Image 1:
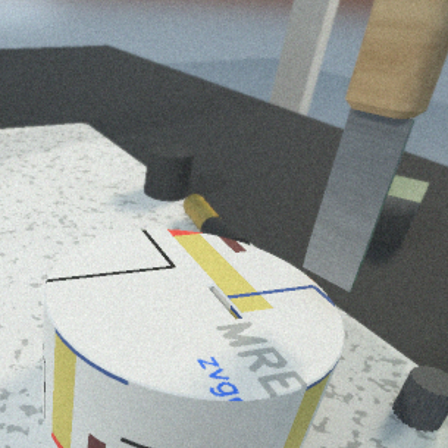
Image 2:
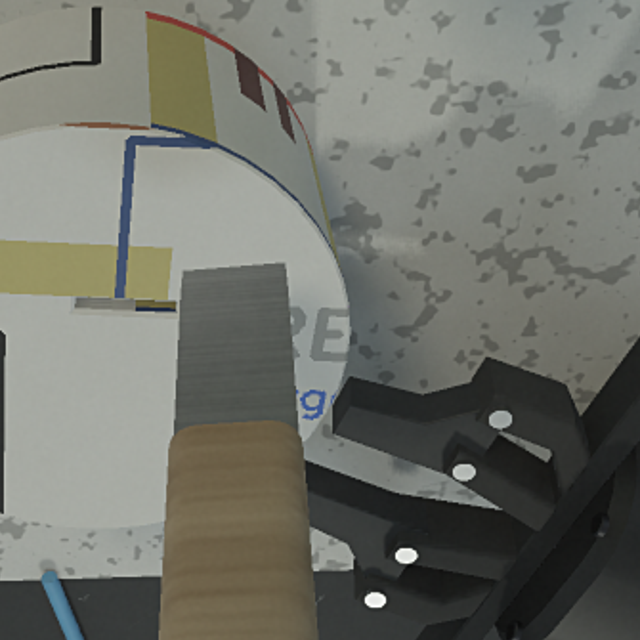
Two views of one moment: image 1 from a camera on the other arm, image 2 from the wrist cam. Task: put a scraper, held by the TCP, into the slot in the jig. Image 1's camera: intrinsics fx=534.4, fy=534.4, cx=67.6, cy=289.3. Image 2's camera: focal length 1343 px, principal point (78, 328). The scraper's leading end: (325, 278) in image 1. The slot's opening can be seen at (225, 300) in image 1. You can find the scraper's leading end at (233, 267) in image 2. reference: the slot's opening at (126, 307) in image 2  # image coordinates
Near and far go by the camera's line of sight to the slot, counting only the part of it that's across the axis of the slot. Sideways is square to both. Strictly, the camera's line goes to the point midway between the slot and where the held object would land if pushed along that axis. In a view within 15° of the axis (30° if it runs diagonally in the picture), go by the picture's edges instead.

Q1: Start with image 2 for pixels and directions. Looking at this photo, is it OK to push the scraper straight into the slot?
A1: No. Swing the scraper's rear end 4° right and 3° away from the camera, pivoting on its tip. Turn it 11° clockwise, as seen from its rear end. Shift the scraper 18.9 mm left and 17.8 mm away from the camera. Then guide it straight in.
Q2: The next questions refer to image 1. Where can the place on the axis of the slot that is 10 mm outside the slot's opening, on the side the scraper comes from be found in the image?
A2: (231, 273)
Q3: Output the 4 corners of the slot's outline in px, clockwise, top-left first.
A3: (207, 285), (214, 284), (243, 316), (236, 317)
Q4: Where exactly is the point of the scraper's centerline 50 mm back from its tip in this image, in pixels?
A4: (386, 99)
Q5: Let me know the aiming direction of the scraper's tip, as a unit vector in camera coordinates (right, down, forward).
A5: [-0.06, 0.87, 0.48]
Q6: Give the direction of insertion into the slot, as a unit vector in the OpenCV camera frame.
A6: [-0.04, 0.83, 0.55]
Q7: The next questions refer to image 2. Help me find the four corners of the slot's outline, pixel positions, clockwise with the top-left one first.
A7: (75, 299), (177, 304), (176, 315), (74, 310)
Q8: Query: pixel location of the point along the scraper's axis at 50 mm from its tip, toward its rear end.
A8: (236, 464)
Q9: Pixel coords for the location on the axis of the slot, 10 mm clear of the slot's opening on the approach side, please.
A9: (126, 340)
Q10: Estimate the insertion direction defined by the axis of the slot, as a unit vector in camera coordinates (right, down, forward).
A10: [0.02, -0.60, 0.80]
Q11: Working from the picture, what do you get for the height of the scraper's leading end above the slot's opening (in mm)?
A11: 15.6 mm
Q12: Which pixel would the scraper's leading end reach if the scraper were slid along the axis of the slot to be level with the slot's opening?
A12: (227, 216)
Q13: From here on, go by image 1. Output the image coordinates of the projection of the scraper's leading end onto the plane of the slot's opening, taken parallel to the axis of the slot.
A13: (310, 322)
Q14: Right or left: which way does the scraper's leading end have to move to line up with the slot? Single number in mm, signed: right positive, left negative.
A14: -25.9
